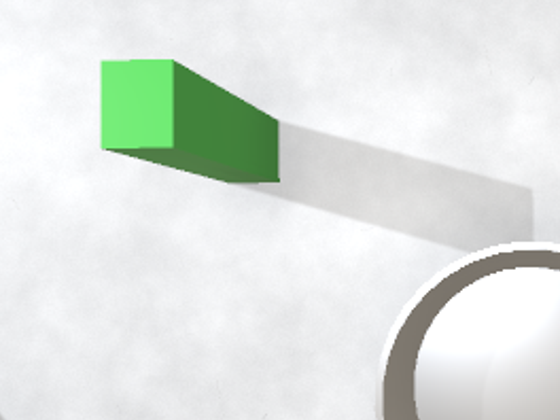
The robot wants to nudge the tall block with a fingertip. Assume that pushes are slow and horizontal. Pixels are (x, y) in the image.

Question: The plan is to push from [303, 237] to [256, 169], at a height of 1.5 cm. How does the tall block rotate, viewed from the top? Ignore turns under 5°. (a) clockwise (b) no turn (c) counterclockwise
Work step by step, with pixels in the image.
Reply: In the image, it goes mostly up.
The center of mass is at [205, 132]. Projected to the push's height, it's at [240, 146].
The push's line passes through the center of mass.
Pushing up, through the center of mass, slides it with almost no turn.
Answer: b
